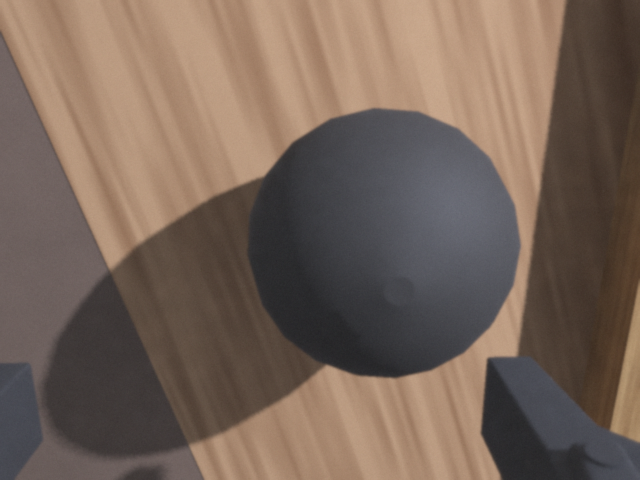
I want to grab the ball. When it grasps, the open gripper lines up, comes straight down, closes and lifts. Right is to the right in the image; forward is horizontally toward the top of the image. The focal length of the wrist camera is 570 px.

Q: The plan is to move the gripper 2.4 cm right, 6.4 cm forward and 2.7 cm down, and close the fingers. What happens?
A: The fingers miss it, and close on air.

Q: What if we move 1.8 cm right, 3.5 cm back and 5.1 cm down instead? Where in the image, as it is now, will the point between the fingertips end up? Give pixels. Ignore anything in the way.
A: (343, 409)

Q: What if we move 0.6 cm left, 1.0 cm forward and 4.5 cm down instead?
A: (252, 268)

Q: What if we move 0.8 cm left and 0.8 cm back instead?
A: (221, 436)

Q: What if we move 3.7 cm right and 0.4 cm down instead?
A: (460, 388)

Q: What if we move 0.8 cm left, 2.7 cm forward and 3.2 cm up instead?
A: (157, 350)
